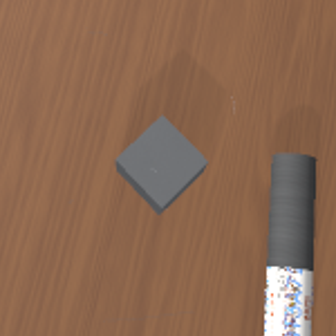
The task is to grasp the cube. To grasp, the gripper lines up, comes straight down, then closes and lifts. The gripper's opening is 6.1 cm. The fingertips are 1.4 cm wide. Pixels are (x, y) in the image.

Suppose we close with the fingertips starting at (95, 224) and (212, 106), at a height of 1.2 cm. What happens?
It's held firmly, and lifts cleanly.
